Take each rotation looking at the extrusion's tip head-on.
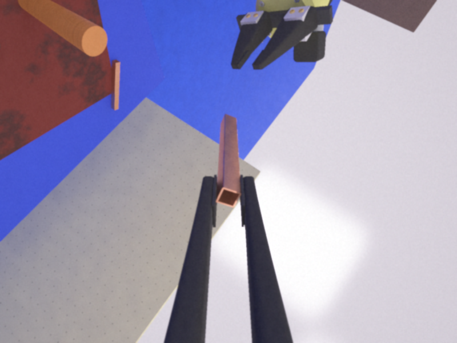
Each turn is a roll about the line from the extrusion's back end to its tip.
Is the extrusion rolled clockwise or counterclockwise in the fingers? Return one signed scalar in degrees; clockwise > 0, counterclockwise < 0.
-22
